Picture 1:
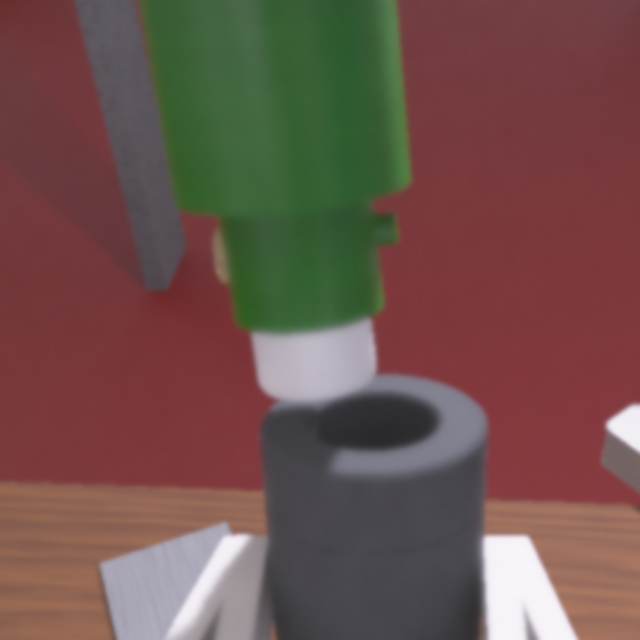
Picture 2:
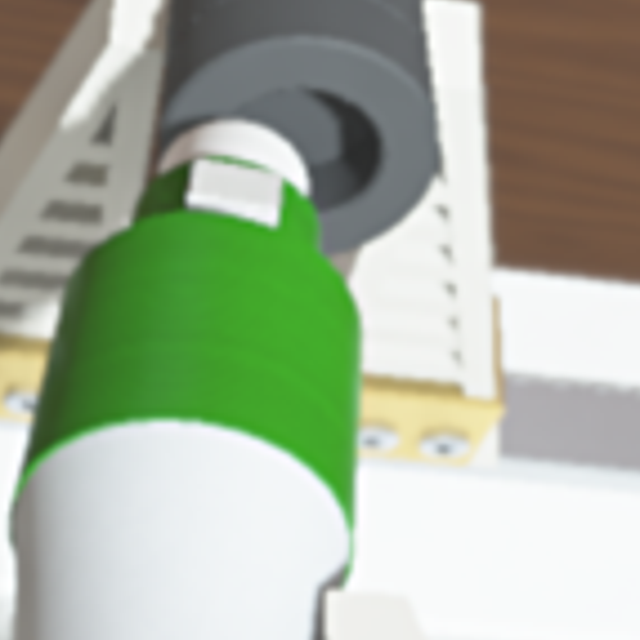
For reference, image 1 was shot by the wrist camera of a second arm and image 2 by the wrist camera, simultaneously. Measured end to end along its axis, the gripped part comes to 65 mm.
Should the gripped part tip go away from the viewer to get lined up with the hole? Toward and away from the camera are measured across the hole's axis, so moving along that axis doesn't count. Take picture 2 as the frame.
Yes
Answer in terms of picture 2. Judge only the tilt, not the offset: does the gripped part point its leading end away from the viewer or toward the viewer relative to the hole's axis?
Away
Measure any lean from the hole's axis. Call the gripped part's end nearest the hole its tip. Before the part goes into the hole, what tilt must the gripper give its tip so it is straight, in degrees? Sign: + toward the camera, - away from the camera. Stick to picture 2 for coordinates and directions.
+3°
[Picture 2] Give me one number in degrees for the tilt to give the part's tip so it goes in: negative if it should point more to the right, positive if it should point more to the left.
+4°
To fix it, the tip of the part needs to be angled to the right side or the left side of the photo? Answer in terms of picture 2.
It needs to be angled to the left side.
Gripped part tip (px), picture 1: x=318, y=378
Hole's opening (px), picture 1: x=374, y=419
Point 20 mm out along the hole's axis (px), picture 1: x=369, y=204
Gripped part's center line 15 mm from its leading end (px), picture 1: x=297, y=215
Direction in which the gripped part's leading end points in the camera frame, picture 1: [0.07, 0.93, 0.37]
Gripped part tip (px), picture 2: x=233, y=179
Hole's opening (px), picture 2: x=300, y=157
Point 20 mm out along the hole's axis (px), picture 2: x=305, y=344
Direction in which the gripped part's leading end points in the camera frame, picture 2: [0.06, -0.63, 0.77]
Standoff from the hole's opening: 3.9 mm
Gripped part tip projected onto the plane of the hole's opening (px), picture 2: x=233, y=145
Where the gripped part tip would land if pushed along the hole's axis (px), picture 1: x=320, y=417
